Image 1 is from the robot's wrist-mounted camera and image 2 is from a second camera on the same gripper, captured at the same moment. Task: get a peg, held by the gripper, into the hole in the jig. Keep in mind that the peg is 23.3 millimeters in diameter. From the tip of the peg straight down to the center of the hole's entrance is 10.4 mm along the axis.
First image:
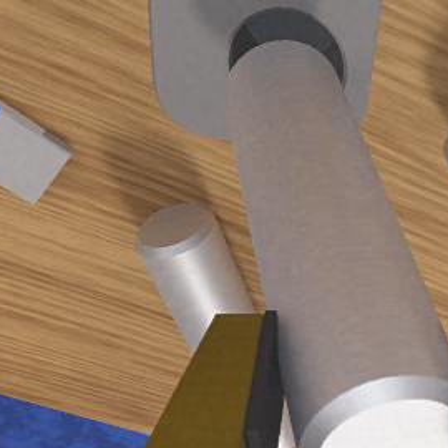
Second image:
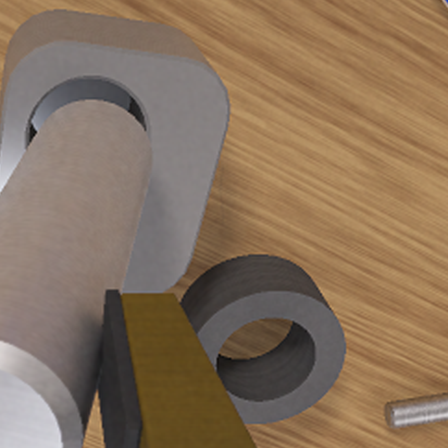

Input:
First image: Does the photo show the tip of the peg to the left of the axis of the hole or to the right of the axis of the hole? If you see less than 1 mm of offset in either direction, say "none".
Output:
none
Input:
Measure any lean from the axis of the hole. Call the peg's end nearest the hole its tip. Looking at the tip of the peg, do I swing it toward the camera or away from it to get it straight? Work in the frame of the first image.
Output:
Toward
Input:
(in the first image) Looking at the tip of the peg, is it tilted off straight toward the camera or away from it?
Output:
Away
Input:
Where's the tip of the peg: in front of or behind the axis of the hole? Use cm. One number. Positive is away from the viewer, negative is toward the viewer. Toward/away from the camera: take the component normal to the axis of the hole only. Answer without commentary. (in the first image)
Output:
-0.01
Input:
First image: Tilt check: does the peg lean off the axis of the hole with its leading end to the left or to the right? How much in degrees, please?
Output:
Left, 12°
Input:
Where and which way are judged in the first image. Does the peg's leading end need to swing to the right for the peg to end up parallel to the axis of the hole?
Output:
Yes
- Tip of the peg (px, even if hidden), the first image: [281, 94]
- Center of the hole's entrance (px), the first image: [285, 69]
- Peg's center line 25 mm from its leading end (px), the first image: [302, 161]
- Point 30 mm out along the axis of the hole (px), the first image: [275, 148]
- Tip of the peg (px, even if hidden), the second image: [92, 157]
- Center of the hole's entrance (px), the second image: [87, 139]
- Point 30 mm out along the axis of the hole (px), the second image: [100, 193]
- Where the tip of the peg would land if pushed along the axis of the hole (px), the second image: [88, 140]
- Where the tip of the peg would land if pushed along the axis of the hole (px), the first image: [284, 69]
